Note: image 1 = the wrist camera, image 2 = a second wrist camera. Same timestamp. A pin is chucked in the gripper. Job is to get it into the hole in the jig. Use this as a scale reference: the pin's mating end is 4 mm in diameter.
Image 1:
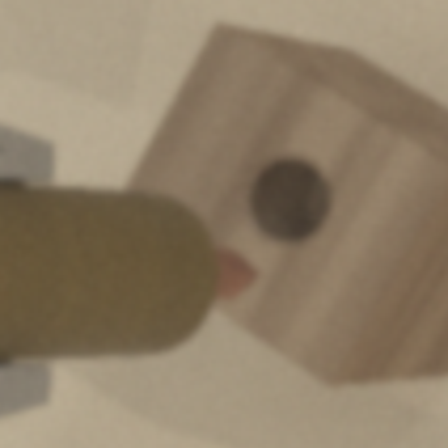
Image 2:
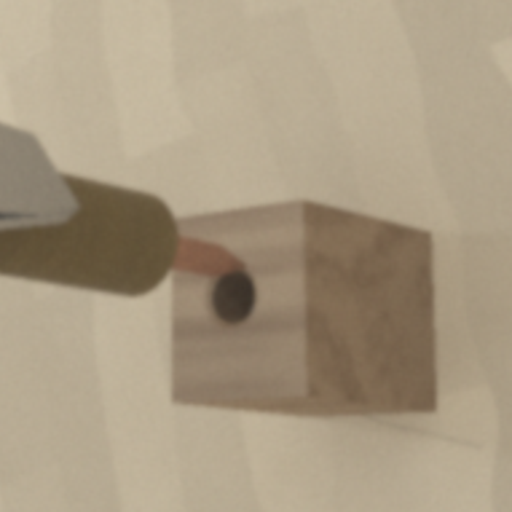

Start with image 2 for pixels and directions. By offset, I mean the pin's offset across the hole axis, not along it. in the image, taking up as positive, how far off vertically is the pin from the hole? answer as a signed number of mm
+3.9 mm
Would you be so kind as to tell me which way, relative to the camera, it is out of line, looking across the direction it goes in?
Toward the camera
